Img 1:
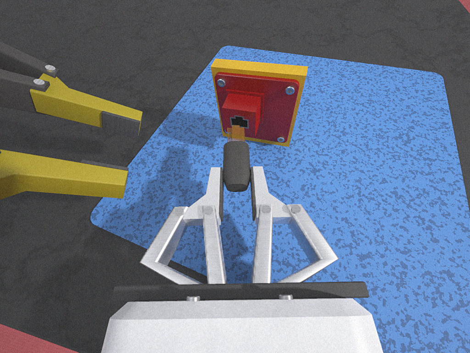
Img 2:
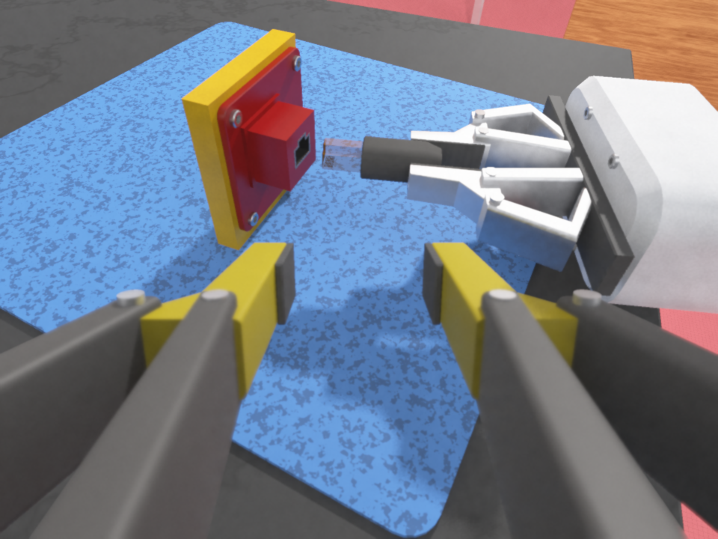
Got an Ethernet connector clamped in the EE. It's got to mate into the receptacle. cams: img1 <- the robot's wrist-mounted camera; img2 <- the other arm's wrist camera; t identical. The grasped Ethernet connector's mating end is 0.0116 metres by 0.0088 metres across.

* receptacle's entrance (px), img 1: (239, 122)
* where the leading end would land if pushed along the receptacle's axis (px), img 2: (302, 147)
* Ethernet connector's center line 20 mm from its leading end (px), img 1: (236, 153)
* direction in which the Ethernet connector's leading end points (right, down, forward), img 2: [-1.00, -0.10, 0.02]
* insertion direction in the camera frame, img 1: [0.27, -0.83, 0.49]
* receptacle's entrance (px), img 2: (302, 150)
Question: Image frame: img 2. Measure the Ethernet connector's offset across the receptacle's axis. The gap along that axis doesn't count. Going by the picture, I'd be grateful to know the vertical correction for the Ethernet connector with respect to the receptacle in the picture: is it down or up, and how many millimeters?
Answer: Down, 1.1 mm
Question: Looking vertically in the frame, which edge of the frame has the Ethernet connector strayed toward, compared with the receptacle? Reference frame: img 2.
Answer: The top edge
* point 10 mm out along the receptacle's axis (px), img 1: (235, 132)
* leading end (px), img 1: (235, 130)
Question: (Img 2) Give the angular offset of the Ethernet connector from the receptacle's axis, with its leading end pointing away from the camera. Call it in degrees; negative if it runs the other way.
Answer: -14
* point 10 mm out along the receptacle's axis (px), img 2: (325, 157)
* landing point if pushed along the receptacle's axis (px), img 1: (239, 121)
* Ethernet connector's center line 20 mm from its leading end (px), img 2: (374, 158)
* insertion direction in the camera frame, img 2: [-0.93, -0.29, 0.22]
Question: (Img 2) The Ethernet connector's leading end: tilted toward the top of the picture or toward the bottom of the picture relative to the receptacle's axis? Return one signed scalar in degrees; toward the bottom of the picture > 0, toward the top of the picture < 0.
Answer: 9
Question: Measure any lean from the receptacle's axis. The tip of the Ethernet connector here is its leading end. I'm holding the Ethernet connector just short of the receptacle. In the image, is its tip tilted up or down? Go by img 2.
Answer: Down
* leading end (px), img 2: (323, 153)
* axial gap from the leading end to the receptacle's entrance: 0.0093 m
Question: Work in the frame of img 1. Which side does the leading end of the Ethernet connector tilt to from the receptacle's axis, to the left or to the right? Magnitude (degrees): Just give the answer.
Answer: 16° left
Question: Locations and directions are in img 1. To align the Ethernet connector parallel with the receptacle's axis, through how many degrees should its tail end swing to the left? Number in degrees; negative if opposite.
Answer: 16
